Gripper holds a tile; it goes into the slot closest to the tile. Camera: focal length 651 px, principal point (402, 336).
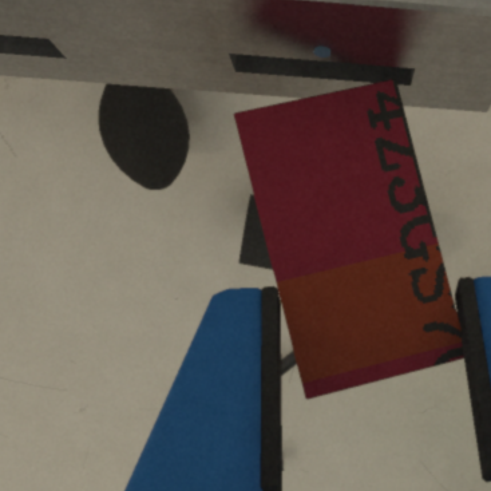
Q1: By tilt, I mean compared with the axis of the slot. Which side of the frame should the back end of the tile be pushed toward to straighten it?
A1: Left
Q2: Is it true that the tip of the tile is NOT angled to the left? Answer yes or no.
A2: no
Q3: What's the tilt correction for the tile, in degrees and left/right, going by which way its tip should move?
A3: 17° right
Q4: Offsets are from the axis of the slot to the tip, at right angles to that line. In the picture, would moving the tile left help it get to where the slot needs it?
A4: No
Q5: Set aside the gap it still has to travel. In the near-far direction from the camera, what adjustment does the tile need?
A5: Move it nearer the camera.
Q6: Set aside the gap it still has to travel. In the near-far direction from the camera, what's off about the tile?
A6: It's too far from the camera.
